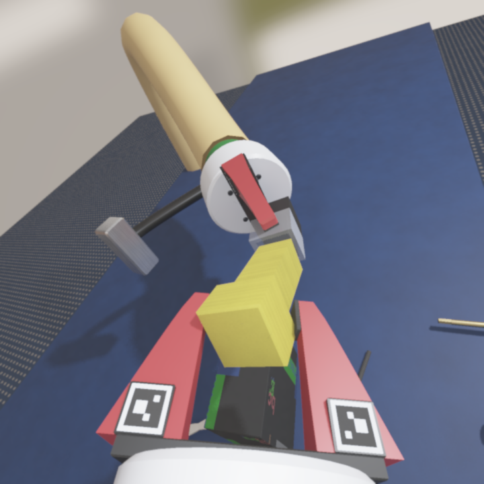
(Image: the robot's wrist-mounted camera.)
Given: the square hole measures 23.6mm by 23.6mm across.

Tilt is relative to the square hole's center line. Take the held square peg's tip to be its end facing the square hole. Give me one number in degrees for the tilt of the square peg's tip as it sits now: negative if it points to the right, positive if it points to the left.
-14.1°

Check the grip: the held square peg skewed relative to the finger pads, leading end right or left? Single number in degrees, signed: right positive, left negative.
17.6

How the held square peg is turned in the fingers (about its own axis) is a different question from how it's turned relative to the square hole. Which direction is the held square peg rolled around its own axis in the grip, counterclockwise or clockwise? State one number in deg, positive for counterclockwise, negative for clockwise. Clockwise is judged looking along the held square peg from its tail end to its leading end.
27.6

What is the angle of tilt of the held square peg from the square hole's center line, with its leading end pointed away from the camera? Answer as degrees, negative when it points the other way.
16.9

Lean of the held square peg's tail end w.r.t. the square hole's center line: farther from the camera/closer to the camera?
closer

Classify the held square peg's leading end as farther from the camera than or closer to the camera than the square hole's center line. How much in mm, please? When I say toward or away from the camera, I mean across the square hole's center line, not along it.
3.6 mm closer

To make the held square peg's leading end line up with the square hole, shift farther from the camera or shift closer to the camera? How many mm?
3.6 mm farther
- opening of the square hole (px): [277, 250]
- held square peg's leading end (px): [280, 257]
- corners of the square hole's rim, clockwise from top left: [255, 243], [287, 234], [298, 257], [268, 265]
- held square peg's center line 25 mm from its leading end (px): [271, 276]
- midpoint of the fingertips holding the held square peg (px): [253, 302]
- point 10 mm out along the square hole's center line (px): [278, 260]
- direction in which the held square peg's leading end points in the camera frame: [0.35, -0.41, 0.84]
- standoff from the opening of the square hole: 11.0 mm
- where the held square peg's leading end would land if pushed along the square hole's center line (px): [280, 246]
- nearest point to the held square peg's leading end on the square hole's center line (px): [278, 261]
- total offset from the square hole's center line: 4.1 mm
